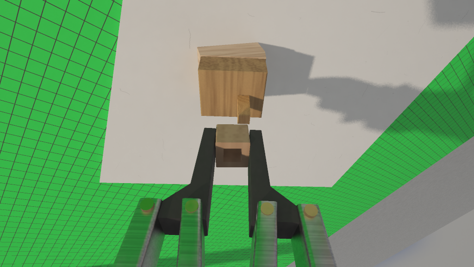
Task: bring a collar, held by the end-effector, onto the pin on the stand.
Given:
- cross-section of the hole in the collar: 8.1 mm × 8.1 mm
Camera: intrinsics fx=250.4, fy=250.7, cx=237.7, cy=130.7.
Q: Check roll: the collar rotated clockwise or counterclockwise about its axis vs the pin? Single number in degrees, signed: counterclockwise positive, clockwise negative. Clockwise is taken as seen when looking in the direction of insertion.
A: 0.0
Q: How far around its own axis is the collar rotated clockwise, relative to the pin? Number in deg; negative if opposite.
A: 0.0
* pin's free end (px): (243, 119)
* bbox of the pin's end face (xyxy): [238, 115, 249, 124]
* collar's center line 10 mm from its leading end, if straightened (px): (231, 151)
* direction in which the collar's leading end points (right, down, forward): [-0.04, -0.60, 0.80]
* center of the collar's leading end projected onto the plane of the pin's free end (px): (232, 115)
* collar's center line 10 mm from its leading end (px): (232, 149)
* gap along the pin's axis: 16.7 mm
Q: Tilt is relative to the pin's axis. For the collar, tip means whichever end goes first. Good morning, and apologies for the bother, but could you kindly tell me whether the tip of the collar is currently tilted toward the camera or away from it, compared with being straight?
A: Away
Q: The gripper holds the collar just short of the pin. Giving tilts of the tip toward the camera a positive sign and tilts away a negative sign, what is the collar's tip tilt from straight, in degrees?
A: -5.6°
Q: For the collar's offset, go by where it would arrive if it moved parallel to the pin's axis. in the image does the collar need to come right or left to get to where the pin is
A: right
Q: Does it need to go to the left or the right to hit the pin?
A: right
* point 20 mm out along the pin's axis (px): (244, 146)
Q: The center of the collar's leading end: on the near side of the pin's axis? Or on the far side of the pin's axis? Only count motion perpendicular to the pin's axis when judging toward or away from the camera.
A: near side
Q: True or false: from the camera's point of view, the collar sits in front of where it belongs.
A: True
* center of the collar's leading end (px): (231, 136)
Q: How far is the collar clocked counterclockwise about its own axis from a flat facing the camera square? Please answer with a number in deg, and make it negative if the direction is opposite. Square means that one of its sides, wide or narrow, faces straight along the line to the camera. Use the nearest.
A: -3.3
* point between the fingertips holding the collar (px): (232, 139)
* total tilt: 6.0 degrees
